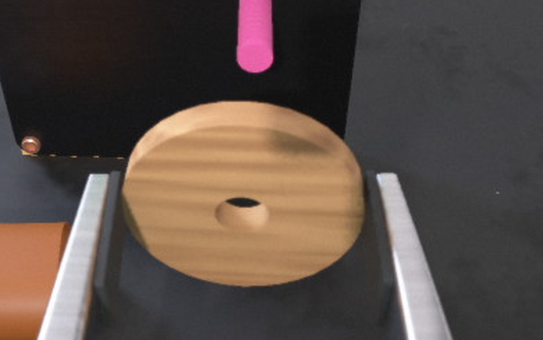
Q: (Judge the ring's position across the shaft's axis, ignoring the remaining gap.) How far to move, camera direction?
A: 2.1 mm away from the camera.

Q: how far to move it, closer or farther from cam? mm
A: farther, 2.1 mm

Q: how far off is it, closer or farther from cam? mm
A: closer, 2.1 mm

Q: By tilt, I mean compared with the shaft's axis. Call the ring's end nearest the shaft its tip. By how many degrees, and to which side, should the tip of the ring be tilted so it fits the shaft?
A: 2° to the left

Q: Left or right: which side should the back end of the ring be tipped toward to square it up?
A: Right

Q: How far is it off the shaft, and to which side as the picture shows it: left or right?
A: 1.9 mm to the left

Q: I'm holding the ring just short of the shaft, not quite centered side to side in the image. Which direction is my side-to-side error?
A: Leftward.

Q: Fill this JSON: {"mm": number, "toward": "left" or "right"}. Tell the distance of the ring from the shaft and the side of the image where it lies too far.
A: {"mm": 1.9, "toward": "left"}
